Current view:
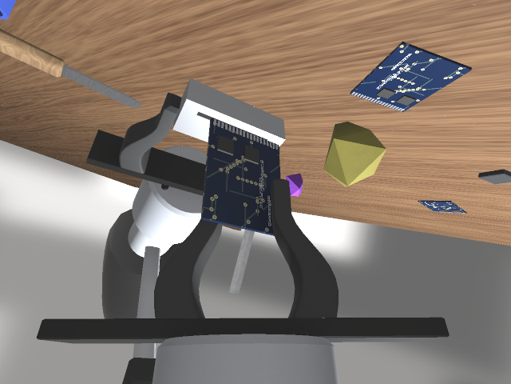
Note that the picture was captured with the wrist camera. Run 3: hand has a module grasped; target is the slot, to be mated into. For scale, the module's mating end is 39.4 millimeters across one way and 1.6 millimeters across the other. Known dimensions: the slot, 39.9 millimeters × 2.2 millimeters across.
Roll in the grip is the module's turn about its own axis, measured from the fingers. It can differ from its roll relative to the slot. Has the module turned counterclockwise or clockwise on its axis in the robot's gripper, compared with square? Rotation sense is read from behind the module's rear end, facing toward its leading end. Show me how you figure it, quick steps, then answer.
Across its leading end, its midline runs from [211, 118] to [277, 145]
Square in the fingers, that would run from [207, 132] to [284, 133]
So it's rolled about 30° clockwise
Answer: Clockwise
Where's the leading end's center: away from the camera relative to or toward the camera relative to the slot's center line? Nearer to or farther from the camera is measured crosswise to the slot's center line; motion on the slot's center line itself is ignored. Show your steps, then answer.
Leading end at [246, 132], slot at [233, 127]
Gap along the axis ≈ 4.9 mm
Pushed straight in, it lands at [246, 125]
Its miss has a component of 2.5 px toward the camera
Scale that way ≈ 1.43 px/mm
Offset = 2.5 / 1.43 = 1.7 mm
Answer: Toward
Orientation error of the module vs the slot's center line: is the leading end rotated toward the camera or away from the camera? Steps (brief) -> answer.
If it were straight, the module would be seen about 44° from end-on
It's seen about 49° from end-on
Its rear end leans 49 - 44 = 5° away from the camera, so its leading end points toward the camera
Answer: Toward
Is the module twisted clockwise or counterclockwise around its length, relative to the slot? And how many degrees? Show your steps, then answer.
Across its leading end, its midline runs from [211, 118] to [277, 145]
Matched to the slot, that would run from [210, 119] to [278, 144]
So it's rolled about 2° clockwise
Answer: Clockwise, 2°
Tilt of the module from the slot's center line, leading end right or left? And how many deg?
0°
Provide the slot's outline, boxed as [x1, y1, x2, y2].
[196, 111, 267, 142]
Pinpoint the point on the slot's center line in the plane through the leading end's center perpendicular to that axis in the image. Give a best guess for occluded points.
[233, 134]
